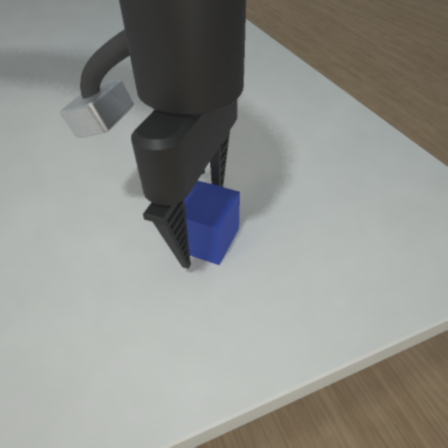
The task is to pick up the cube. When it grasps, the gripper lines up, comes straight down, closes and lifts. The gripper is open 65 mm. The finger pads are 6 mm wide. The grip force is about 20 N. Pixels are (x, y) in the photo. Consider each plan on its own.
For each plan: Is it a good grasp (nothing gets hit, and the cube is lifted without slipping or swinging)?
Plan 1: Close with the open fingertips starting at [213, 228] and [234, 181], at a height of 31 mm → No.
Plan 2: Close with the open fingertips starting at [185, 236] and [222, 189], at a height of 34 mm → Yes.
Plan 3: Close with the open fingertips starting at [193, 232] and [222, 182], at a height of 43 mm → Yes.
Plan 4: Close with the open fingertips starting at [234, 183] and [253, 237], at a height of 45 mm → No.
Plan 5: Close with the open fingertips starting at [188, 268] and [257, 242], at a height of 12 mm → No.
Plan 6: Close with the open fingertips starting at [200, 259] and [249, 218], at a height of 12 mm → No.
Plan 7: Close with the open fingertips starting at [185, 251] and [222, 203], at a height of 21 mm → Yes.
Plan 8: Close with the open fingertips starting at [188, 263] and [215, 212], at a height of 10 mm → Yes.
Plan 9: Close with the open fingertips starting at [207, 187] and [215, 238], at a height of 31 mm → No.
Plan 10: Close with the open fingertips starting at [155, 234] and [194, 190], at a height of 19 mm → No.
